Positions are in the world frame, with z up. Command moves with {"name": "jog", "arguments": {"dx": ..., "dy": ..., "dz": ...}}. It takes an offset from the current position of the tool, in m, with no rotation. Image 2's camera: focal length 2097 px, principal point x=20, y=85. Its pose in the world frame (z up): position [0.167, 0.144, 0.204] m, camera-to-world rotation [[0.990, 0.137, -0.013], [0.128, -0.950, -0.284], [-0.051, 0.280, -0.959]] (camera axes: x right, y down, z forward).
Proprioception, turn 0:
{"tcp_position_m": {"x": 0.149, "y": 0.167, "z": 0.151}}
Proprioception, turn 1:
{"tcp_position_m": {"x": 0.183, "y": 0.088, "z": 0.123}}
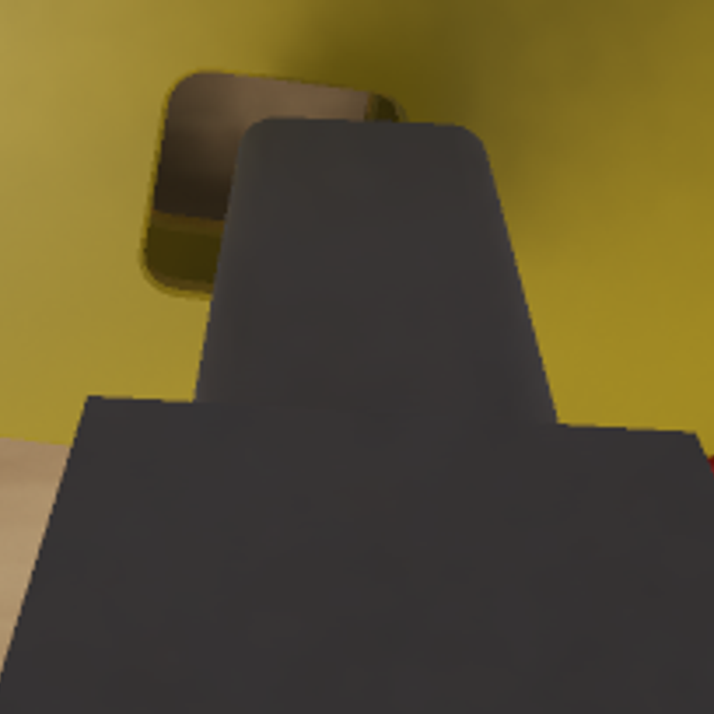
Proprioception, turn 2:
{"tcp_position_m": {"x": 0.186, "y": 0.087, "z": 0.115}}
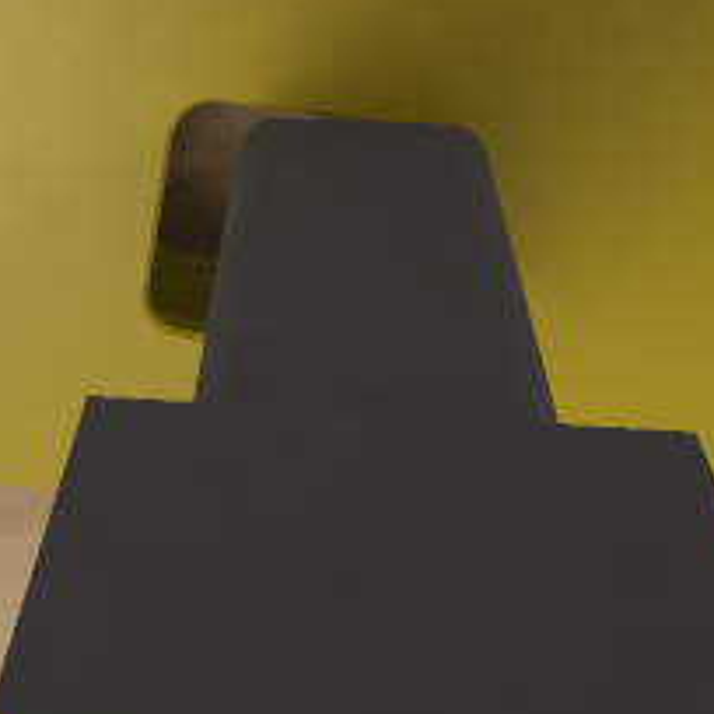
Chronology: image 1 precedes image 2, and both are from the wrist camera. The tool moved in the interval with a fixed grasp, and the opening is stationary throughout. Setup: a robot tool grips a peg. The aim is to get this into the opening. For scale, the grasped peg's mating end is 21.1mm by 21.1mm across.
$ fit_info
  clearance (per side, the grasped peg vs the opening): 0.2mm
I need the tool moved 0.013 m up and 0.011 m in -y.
{"name": "jog", "arguments": {"dx": 0.000, "dy": -0.011, "dz": 0.013}}
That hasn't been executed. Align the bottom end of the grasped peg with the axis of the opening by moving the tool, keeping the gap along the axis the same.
{"name": "jog", "arguments": {"dx": -0.006, "dy": -0.001, "dz": 0.000}}
